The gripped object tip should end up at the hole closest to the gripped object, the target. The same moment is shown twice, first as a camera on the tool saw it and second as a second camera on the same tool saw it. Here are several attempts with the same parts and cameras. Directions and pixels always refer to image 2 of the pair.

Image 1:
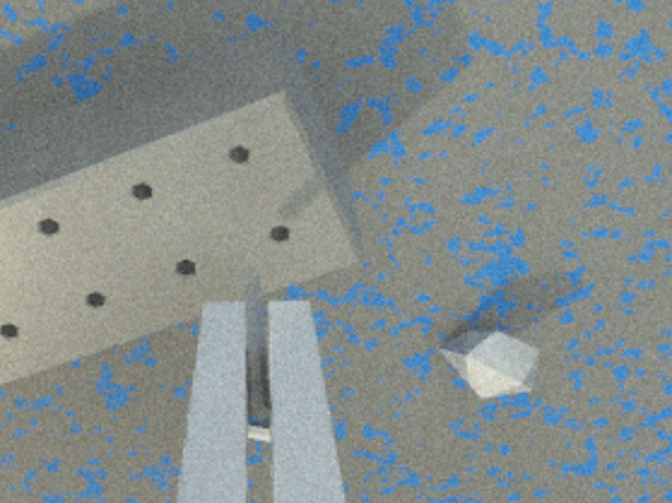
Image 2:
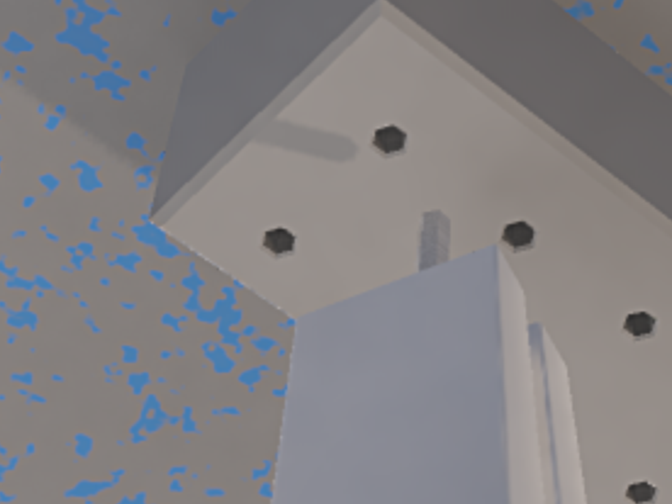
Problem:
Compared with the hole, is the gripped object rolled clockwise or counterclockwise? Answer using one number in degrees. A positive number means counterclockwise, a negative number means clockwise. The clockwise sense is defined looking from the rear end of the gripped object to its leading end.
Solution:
-4

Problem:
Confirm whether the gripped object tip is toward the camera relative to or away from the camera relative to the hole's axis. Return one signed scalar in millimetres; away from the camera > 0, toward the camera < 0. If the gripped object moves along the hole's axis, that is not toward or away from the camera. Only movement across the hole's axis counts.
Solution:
4

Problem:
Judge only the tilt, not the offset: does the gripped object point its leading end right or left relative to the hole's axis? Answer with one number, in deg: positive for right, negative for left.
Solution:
3

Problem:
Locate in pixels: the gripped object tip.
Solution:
[434, 221]

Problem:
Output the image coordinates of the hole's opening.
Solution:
[389, 141]

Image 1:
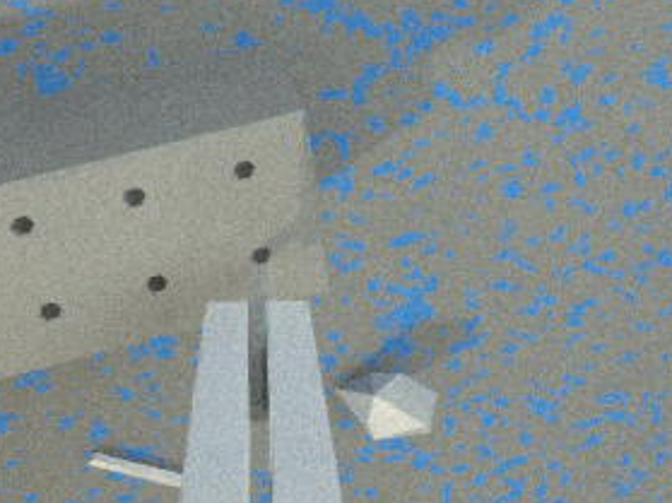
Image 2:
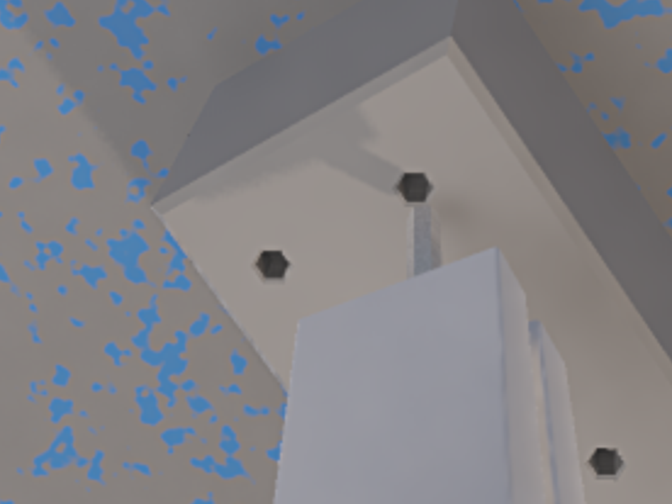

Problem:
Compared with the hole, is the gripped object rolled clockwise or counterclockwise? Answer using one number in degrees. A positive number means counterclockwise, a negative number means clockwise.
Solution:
2

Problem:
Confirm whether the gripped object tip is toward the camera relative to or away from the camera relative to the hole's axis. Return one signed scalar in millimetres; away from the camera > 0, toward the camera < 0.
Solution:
1

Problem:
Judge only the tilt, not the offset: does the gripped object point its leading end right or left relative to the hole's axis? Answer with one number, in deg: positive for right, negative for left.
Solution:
-8

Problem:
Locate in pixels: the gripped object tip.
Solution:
[423, 216]

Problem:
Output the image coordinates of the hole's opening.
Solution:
[414, 189]

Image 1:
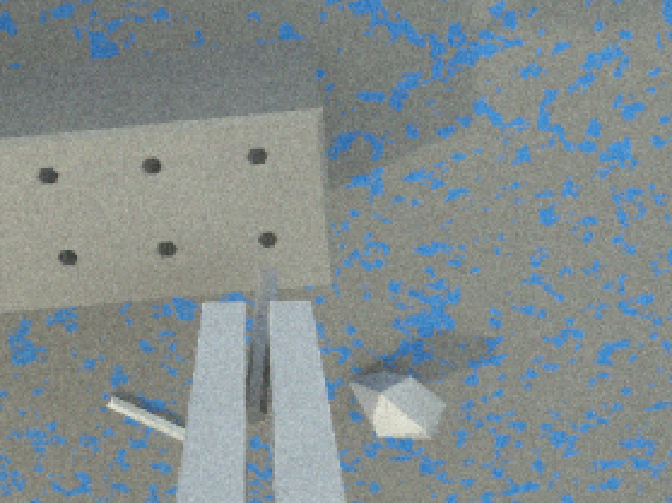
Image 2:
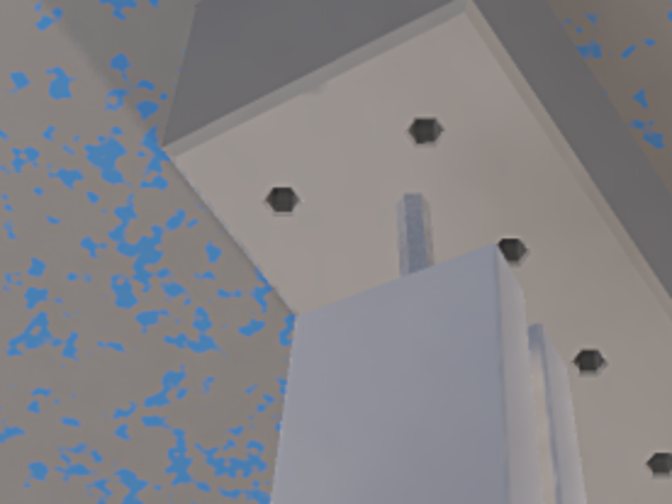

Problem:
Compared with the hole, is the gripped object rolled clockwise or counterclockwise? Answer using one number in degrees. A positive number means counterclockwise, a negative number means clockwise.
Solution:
0

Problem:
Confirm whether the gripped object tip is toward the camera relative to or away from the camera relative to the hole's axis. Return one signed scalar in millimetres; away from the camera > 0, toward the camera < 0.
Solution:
1

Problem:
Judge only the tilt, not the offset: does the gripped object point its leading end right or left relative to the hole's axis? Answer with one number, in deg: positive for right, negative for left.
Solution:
-3

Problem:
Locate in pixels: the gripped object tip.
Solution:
[412, 203]

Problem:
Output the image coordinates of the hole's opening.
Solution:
[425, 132]
